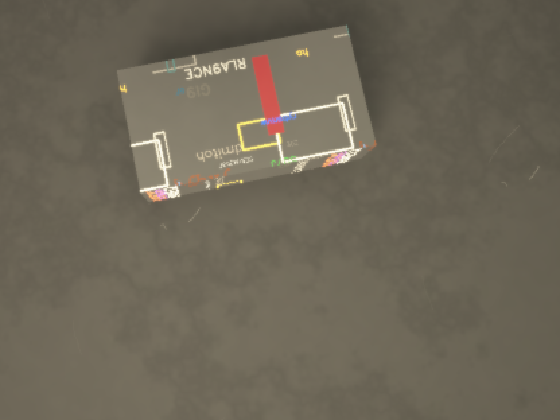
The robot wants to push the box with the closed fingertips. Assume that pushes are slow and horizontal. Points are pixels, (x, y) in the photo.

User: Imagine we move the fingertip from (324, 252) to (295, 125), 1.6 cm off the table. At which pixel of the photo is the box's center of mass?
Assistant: (244, 116)

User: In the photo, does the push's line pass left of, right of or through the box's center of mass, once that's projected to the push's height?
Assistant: Right of it

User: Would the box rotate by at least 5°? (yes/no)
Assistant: yes
